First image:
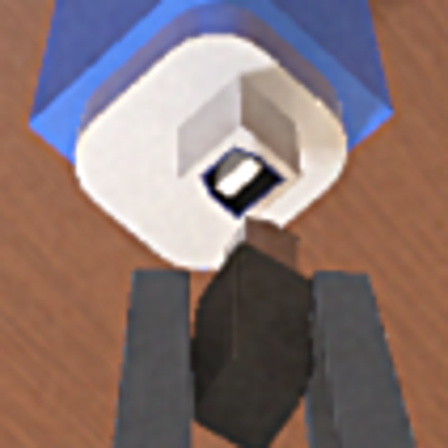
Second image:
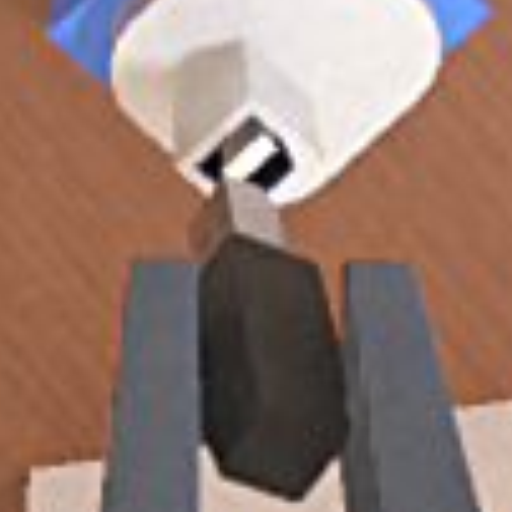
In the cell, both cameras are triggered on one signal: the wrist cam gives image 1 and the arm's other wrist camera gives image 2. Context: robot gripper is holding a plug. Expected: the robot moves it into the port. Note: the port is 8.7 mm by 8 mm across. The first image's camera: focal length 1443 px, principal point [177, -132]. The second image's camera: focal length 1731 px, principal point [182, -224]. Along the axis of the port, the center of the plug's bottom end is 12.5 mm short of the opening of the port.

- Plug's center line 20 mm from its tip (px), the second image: [259, 338]
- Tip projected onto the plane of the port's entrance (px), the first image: [256, 190]
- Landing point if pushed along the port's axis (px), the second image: [228, 151]
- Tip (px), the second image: [234, 210]
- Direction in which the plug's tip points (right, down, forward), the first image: [0.10, -0.25, 0.96]
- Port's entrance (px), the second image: [249, 163]
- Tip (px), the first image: [259, 244]
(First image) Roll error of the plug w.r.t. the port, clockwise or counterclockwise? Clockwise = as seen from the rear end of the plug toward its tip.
Counterclockwise
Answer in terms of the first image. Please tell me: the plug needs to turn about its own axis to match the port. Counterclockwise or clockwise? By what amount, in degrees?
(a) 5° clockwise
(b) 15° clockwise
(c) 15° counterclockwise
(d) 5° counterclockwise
b
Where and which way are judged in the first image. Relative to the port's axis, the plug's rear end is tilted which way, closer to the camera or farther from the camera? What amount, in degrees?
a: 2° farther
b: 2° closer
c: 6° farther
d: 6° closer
d
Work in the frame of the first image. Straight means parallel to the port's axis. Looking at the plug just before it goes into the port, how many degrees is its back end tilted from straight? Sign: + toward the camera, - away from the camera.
+6°
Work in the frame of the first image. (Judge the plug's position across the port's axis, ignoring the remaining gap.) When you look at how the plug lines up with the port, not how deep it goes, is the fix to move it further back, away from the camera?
No
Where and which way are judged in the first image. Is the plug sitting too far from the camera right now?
Yes
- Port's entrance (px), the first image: [239, 180]
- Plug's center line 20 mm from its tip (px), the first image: [252, 329]
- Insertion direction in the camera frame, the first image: [0.02, -0.36, 0.93]
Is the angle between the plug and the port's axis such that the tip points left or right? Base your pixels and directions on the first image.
Right
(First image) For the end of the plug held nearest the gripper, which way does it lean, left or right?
left
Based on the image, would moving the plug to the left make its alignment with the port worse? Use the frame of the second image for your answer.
Yes
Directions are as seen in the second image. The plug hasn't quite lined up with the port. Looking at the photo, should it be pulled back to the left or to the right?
It should be pulled back to the right.
